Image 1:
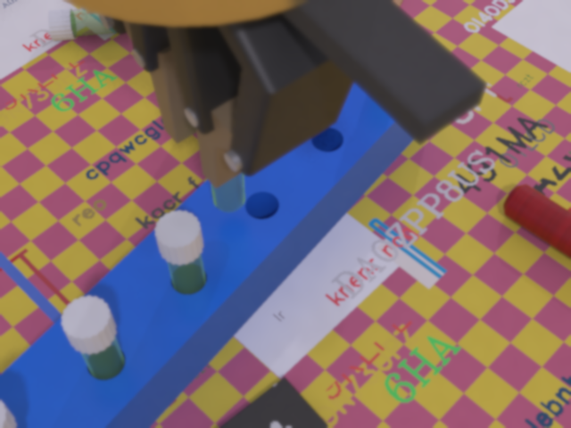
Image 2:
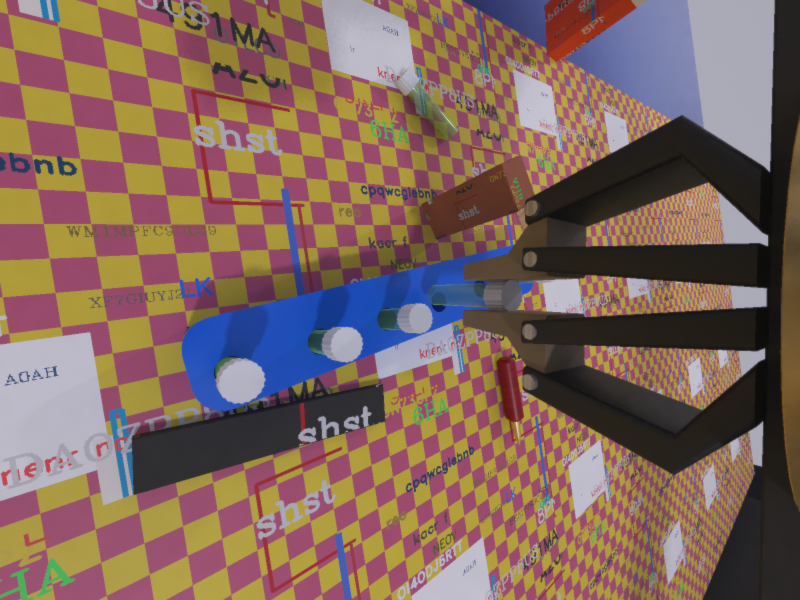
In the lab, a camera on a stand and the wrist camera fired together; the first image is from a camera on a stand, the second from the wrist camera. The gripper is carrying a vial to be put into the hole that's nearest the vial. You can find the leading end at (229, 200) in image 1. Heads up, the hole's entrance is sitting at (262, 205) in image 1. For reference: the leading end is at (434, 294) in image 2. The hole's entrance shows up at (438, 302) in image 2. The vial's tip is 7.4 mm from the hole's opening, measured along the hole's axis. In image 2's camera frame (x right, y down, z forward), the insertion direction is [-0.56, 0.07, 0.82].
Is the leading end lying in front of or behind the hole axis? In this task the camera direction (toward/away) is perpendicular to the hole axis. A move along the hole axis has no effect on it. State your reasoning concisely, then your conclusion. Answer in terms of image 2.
Image 2: leading end at (434, 294), hole at (438, 302)
Image 1: leading end at (229, 200), hole at (262, 205)
Let g be the gap along the axis, d the offset away from image 2's camera, and s the offset downward in image 2
s ≈ -3.8 mm
In image 2 it looks -2.0 mm out along the axis: 0.66 g + 0.75 d + 0.01 s = -2.0
In image 1 it looks -9.5 mm across the axis (right is positive): 0.79 d + 0.62 s = -9.5
Solving: g = 7.3 mm, d = -9.0 mm
=> In front

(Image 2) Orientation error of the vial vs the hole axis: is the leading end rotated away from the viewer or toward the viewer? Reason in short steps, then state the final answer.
If it were straight, the vial would be seen about 41° from end-on
It's seen about 39° from end-on
Its rear end leans 41 - 39 = 2° toward the viewer, so its leading end points away from the viewer
=> Away

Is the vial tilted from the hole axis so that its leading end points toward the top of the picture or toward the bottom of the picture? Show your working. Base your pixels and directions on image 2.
Leading end at (434, 294)
30 mm back along its center line: (480, 295)
If it were straight, that would be at (481, 289)
The difference has a component of 6.2 px toward the bottom of the picture
At about 2.46 px/mm, that's 6.2 / 2.46 = 2.5 mm
Its rear end leans asin(2.5 / 30) = 5° that way, so its leading end points toward the top of the picture
=> Up

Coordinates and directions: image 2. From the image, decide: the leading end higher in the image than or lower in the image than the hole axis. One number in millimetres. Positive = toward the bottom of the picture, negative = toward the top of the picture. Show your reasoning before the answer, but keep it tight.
Leading end at (434, 294), hole at (438, 302)
Gap along the axis ≈ 7.4 mm
Pushed straight in, it lands at (424, 296)
Its miss has a component of 7.5 px toward the top of the picture
Scale that way ≈ 1.95 px/mm
Offset = 7.5 / 1.95 = 3.8 mm
=> -3.8
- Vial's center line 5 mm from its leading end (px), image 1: (228, 191)
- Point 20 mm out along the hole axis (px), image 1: (258, 163)
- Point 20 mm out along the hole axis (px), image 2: (467, 299)
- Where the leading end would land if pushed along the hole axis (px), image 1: (231, 214)
